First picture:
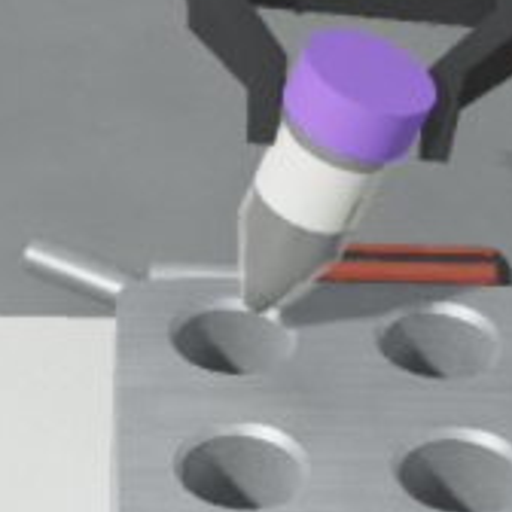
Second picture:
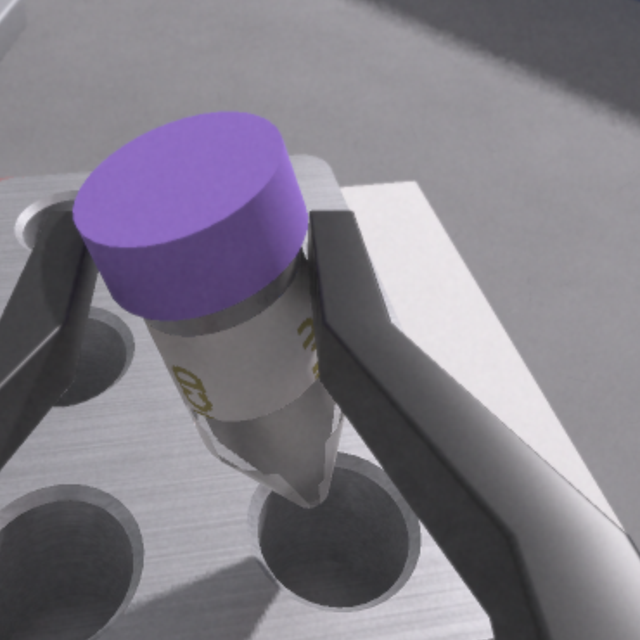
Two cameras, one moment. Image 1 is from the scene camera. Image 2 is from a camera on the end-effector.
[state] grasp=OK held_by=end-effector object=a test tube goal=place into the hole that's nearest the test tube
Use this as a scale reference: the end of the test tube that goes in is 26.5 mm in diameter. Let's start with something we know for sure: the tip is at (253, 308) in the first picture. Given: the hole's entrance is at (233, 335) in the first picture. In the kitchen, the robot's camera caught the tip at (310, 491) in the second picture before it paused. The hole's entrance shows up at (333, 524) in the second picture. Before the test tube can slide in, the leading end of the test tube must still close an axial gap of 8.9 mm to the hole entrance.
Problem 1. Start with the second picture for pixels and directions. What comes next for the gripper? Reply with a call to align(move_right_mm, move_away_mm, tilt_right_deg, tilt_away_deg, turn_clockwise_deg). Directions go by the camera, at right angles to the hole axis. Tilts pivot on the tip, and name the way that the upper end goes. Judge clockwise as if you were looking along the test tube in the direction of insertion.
align(4.4, 0.5, 17, 3, 0)
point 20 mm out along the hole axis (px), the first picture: (238, 268)
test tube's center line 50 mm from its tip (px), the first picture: (333, 146)
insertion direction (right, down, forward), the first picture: [-0.02, 0.75, 0.67]
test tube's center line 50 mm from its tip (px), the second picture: (223, 283)
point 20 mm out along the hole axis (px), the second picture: (338, 448)
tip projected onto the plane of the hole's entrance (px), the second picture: (309, 523)
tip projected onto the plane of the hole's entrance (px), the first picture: (250, 337)
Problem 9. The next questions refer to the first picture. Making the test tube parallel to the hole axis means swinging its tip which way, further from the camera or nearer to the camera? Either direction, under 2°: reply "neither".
neither
